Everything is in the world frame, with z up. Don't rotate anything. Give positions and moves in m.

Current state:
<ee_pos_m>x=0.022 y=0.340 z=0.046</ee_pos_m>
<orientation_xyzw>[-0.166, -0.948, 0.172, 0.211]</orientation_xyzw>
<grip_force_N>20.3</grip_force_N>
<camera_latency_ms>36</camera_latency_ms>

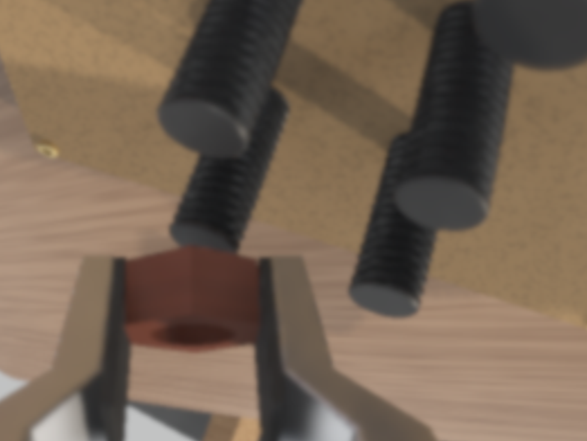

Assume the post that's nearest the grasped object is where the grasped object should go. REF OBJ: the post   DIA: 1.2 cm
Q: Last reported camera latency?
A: 36 ms
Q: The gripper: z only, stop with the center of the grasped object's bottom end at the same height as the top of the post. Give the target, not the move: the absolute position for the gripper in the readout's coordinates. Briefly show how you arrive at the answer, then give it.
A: Now at x=0.022 y=0.340 z=0.046
Move by x=0.000 y=0.000 z=-0.005
x: 0.022 + 0.000 = 0.022
y: 0.340 + 0.000 = 0.340
z: 0.046 - 0.005 = 0.041
=> x=0.022 y=0.340 z=0.041
